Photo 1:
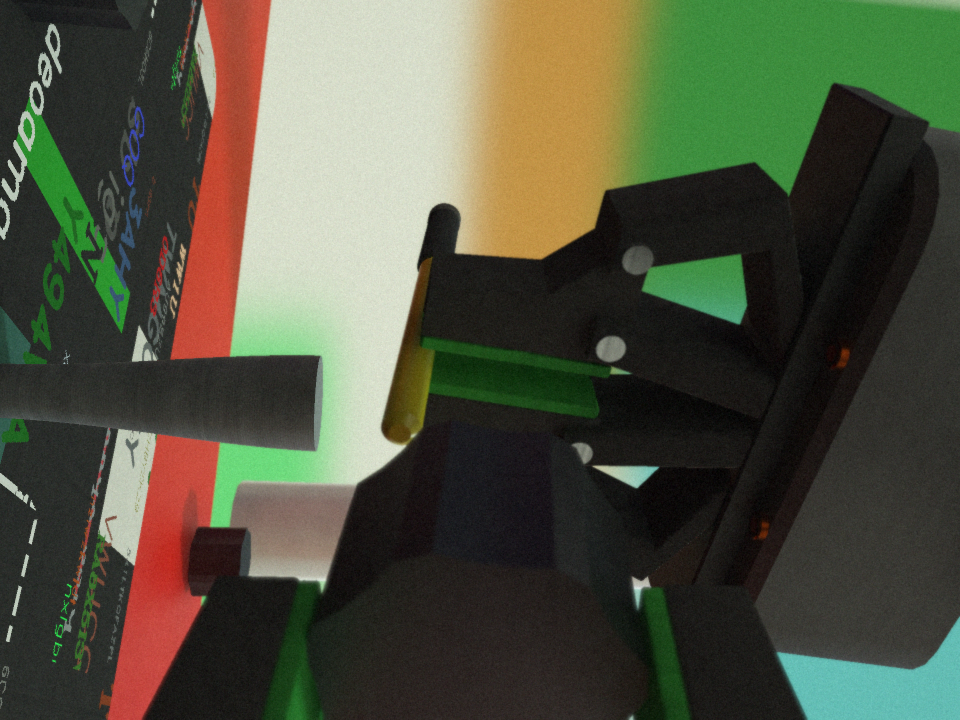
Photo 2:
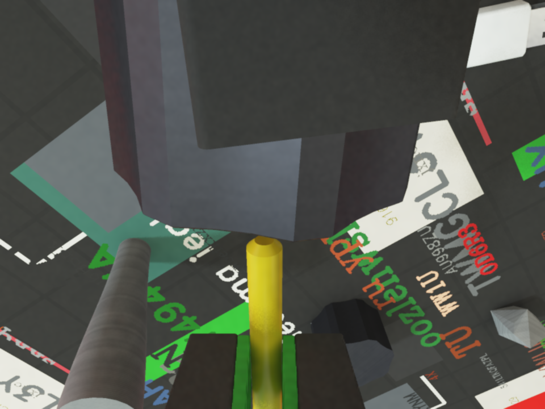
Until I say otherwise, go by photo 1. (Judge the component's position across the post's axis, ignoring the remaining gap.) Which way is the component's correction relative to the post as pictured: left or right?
Left
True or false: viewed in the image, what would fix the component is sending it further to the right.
False
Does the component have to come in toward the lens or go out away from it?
in
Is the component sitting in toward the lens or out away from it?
out
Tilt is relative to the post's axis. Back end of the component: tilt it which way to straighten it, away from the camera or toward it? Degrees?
Away from the camera, 3°
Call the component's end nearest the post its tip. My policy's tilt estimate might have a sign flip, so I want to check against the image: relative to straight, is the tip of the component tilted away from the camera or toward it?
The tip is tilted away from the camera.
